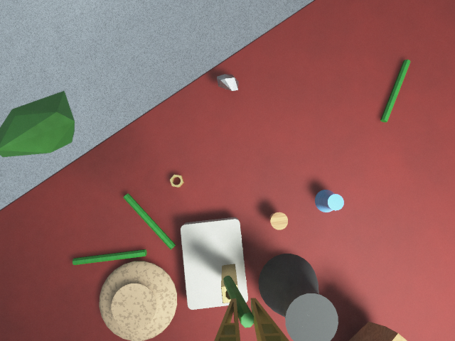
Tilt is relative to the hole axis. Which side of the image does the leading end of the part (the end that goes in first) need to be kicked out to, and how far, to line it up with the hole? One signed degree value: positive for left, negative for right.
-7°
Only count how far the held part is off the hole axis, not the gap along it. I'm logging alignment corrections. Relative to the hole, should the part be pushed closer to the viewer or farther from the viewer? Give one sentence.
It should be pushed farther from the viewer.
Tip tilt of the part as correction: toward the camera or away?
As correction, the tip should be tilted 5° toward the camera.
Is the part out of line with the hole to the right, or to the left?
left
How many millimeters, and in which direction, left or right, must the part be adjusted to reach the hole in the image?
1.7 mm, right
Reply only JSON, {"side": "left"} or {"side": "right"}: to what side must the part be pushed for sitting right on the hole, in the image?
{"side": "right"}
